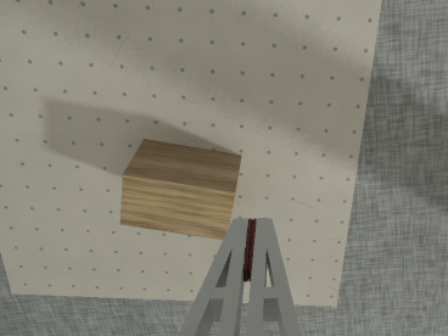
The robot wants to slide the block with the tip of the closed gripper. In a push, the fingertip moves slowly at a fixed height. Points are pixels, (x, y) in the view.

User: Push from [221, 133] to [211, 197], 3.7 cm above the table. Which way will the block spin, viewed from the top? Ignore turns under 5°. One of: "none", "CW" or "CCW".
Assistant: CW
